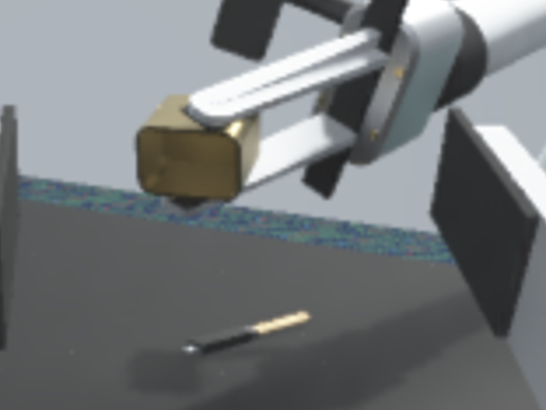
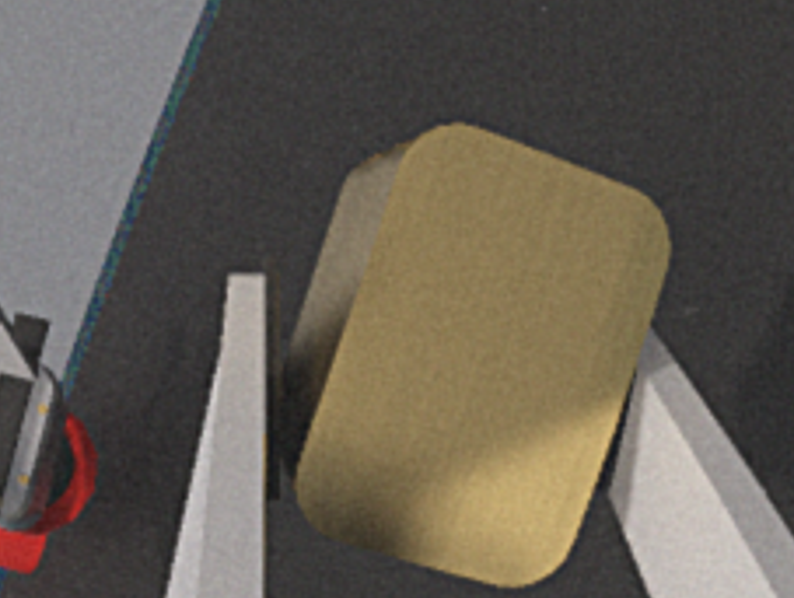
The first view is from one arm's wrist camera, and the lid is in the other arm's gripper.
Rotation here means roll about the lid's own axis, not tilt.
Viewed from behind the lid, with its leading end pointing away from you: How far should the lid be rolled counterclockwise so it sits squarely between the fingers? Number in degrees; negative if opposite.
19

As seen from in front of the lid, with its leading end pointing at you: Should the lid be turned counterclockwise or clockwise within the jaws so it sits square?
clockwise
